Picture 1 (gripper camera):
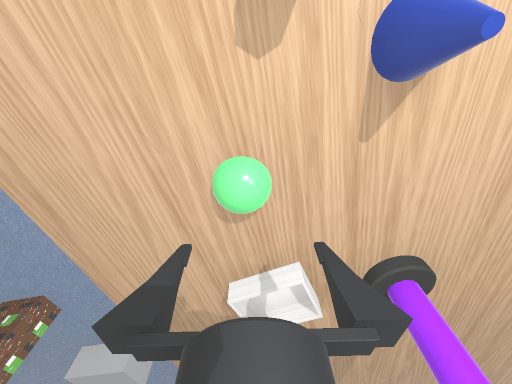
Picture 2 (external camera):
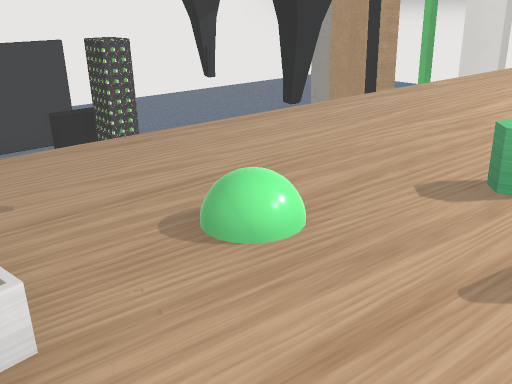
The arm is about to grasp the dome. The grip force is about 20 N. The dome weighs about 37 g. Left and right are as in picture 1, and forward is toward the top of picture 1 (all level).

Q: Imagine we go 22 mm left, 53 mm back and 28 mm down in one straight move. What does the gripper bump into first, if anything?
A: Nothing
